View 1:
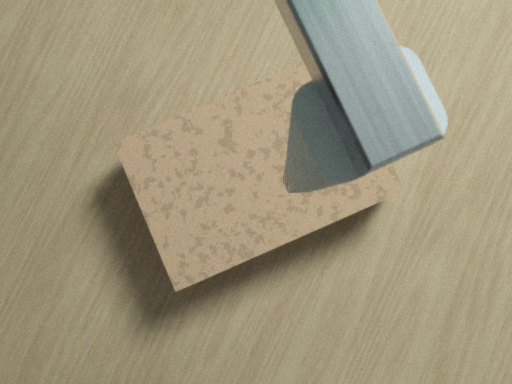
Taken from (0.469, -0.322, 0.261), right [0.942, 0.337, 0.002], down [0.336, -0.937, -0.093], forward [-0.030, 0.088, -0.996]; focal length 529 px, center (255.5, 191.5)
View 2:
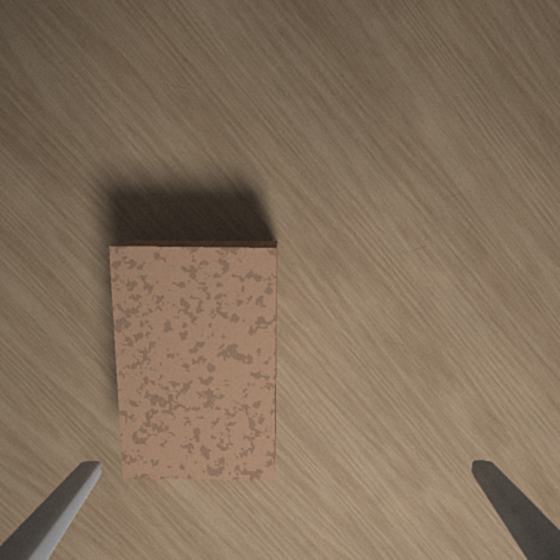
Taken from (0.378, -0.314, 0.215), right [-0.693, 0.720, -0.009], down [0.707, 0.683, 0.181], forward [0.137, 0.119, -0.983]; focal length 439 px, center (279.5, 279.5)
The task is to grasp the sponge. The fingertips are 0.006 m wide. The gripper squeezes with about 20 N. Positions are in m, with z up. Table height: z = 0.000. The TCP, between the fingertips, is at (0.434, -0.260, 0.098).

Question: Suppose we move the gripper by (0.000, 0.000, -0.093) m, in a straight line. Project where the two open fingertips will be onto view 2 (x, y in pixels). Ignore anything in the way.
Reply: (176, 356) and (393, 355)

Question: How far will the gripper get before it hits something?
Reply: About 0.068 m
